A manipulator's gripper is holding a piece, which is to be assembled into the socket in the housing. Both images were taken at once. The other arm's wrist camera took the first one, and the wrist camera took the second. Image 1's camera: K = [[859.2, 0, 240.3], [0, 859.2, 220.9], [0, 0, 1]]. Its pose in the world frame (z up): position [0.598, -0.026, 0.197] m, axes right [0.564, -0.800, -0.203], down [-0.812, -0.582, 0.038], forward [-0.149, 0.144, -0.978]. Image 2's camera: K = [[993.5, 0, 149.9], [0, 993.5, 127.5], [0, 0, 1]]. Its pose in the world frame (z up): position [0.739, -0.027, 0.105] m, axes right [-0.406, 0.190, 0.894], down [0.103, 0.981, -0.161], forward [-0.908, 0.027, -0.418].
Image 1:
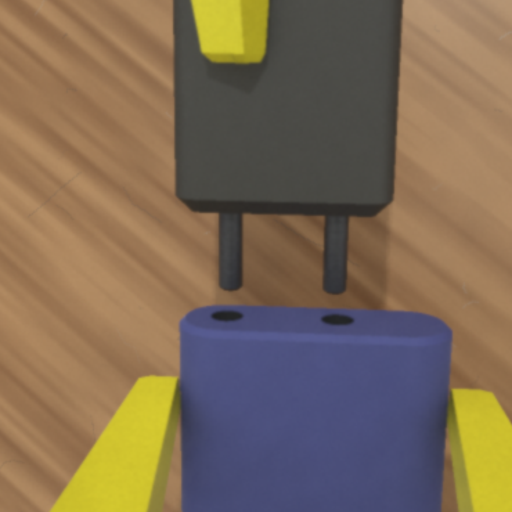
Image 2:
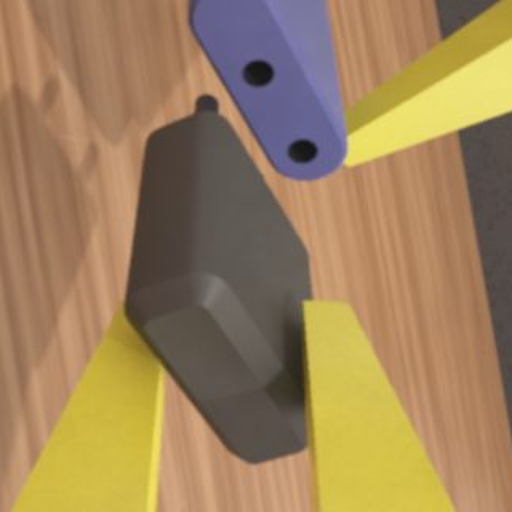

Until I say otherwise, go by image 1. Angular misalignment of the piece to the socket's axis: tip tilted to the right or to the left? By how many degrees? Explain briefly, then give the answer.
Tip at (282, 290)
50 mm back along its center line: (287, 9)
If it were straight, that would be at (286, 9)
The difference has a component of 0.4 px to the right
At about 5.89 px/mm, that's 0.4 / 5.89 = 0.1 mm
Its back end leans asin(0.1 / 50) = 0° that way
Answer: 0°
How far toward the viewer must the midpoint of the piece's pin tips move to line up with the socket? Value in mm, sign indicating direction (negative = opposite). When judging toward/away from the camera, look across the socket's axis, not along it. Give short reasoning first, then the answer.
Image 1: tip at (282, 290), socket at (282, 317)
Image 2: tip at (230, 141), socket at (281, 113)
Let g be the gap along the axis, d the offset away from image 1's camera, and s the offset to the right in image 1
s ≈ 0.0 mm
In image 1 it looks 5.1 mm out along the axis: 0.94 g + 0.33 d = 5.1
In image 2 it looks -9.5 mm across the axis (right is positive): -0.91 d - 0.41 s = -9.5
Solving: g = 1.8 mm, d = 10.4 mm
Answer: 10.4
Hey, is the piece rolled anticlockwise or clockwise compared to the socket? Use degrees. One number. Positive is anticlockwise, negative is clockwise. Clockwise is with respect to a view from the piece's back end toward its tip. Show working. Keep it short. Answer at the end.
Across its tip, its midline runs from (219, 287) to (345, 292)
Matched to the socket, that would run from (219, 287) to (345, 292)
So it's rolled about 0°
Answer: 0
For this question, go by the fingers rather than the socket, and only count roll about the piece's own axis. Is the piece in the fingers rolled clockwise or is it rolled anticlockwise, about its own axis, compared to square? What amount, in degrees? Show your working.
Across its tip, its midline runs from (219, 287) to (345, 292)
Square in the fingers, that would run from (228, 279) to (339, 300)
So it's rolled about 26° anticlockwise
Answer: Anticlockwise, 26°
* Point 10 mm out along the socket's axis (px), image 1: (283, 261)
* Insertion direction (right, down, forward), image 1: [-0.01, 0.97, 0.23]
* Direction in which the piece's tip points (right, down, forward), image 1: [-0.01, 0.97, 0.23]
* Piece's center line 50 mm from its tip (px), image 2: (228, 347)
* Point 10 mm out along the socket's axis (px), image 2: (283, 146)
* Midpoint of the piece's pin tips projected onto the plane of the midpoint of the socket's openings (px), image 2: (230, 135)
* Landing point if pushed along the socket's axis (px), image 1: (282, 298)
